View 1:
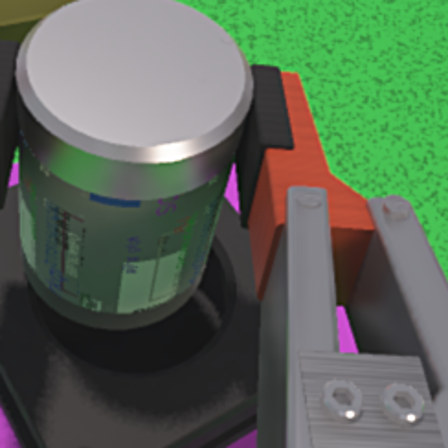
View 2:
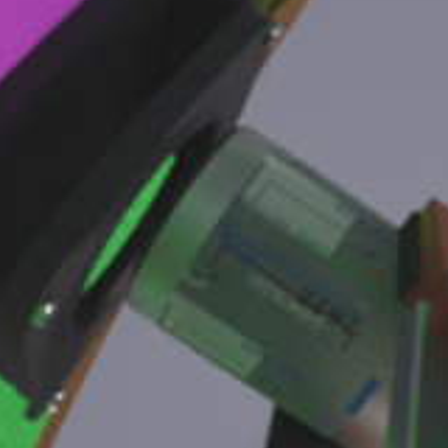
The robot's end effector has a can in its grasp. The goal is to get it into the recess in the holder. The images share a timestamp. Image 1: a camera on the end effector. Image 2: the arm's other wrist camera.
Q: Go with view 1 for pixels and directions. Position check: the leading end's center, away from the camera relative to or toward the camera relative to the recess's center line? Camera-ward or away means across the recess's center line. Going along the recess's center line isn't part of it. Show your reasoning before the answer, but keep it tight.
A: View 1: leading end at (114, 250), recess at (133, 279)
View 2: leading end at (181, 211), recess at (144, 229)
Let g be the gap along the axis, d the offset away from view 1's camera, and s the offset to the right in view 1
s ≈ -5.9 mm
In view 1 it looks 6.4 mm out along the axis: 0.52 g + 0.85 d + 0.02 s = 6.4
In view 2 it looks 4.5 mm out along the axis: 0.99 g + 0.14 d + 0.08 s = 4.5
Solving: g = 4.3 mm, d = 5.0 mm
Answer: Away
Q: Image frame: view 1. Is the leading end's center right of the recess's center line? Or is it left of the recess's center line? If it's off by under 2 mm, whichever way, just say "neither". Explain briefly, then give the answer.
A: Leading end at (114, 250), recess at (133, 279)
Gap along the axis ≈ 4.3 mm
Pushed straight in, it lands at (113, 259)
Its miss has a component of 23.3 px left
Scale that way ≈ 3.91 px/mm
Offset = 23.3 / 3.91 = 6.0 mm
Answer: Left
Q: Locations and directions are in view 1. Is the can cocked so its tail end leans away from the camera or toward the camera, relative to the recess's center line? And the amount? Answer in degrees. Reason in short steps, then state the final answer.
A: If it were straight, the can would be seen about 33° from end-on
It's seen about 33° from end-on
Its tail end leans 33 - 33 = 0°
Answer: 0°
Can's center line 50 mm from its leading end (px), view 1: (130, 118)
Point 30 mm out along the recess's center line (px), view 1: (145, 210)
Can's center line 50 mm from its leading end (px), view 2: (372, 339)
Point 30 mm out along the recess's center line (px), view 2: (259, 307)
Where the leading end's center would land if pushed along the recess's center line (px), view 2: (165, 200)
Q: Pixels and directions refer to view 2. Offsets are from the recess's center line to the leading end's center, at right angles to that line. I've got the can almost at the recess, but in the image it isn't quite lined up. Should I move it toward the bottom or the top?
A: bottom
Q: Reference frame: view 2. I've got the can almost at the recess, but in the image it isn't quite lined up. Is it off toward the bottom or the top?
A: top
